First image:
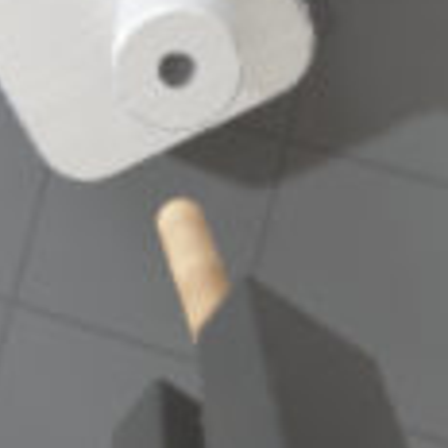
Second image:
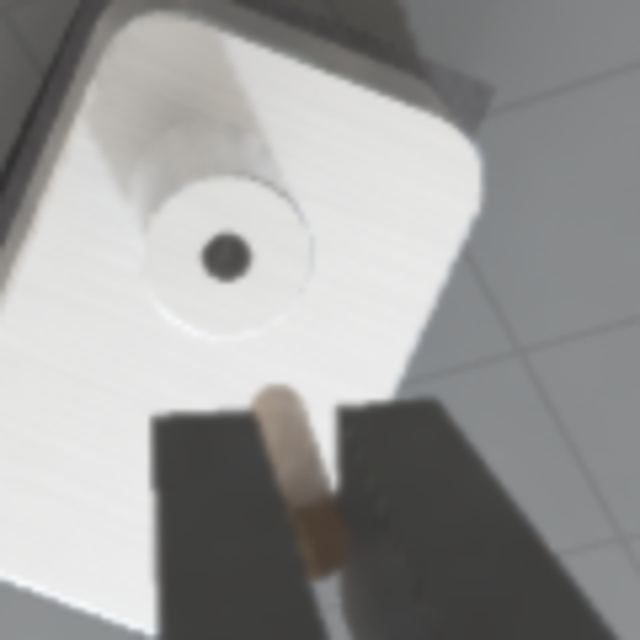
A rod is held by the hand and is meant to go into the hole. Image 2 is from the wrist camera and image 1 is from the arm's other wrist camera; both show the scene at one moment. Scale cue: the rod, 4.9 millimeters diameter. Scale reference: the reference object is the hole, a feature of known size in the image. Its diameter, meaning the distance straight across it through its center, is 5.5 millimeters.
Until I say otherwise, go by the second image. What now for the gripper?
Swing the rod's back end 11° farther from the camera, pivoting on its tip. Shift the rod 0.7 mm farther from the camera. Then push it straight in.
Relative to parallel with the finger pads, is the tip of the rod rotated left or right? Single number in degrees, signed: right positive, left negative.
3
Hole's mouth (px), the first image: (177, 70)
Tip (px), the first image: (180, 220)
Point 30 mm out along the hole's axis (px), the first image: (176, 159)
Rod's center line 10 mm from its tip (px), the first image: (198, 269)
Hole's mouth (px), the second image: (226, 257)
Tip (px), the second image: (277, 412)
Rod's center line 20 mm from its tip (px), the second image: (292, 468)
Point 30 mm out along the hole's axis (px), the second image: (258, 357)
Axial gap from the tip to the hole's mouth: 44.8 mm
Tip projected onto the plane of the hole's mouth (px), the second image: (226, 251)
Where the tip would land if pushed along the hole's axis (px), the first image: (181, 72)
